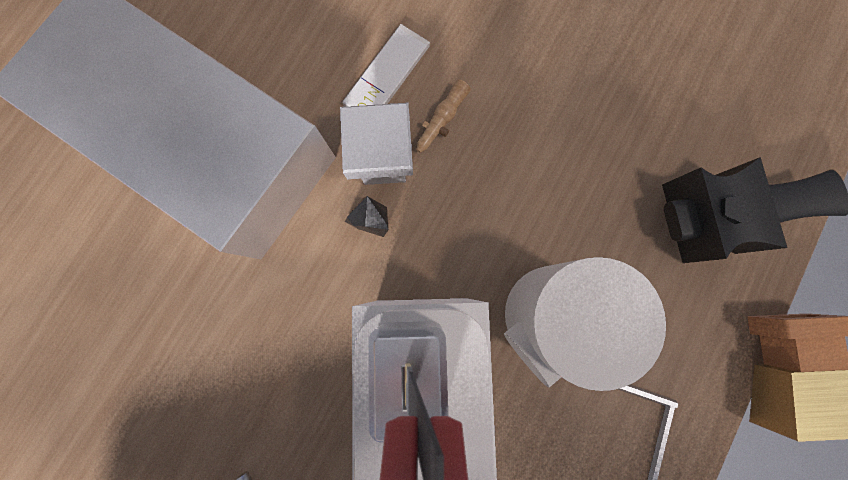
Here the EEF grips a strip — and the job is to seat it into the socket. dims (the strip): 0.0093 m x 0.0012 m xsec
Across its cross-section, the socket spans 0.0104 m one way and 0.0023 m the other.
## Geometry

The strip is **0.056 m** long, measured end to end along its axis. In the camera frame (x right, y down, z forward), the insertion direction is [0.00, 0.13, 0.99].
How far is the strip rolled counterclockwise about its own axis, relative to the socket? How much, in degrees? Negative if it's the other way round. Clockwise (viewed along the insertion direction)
-2

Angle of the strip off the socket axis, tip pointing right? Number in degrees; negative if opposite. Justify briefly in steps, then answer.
Tip at (407, 382)
30 mm back along its center line: (418, 422)
If it were straight, that would be at (400, 423)
The difference has a component of 18.5 px right
At about 5.77 px/mm, that's 18.5 / 5.77 = 3.2 mm
Its rear end leans asin(3.2 / 30) = 6° that way, so its tip points left
Final answer: -6

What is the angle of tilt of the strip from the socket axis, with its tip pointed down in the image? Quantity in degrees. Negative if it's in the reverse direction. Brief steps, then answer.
Tip at (407, 382)
30 mm back along its center line: (418, 422)
If it were straight, that would be at (400, 423)
The difference has a component of 0.4 px up in the image
At about 6.07 px/mm, that's 0.4 / 6.07 = 0.1 mm
Its rear end leans asin(0.1 / 30) = 0° that way
Final answer: 0

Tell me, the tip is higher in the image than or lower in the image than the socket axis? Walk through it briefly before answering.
Tip at (407, 382), socket at (407, 388)
Gap along the axis ≈ 0.2 mm
Pushed straight in, it lands at (407, 382)
Its miss has a component of 6.0 px up in the image
Scale that way ≈ 4.16 px/mm
Offset = 6.0 / 4.16 = 1.4 mm
Final answer: higher

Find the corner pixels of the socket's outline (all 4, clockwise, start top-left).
(402, 366), (411, 366), (412, 410), (403, 410)

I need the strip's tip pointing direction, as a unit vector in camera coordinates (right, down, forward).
[-0.11, 0.13, 0.99]

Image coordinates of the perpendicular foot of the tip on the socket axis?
(407, 388)
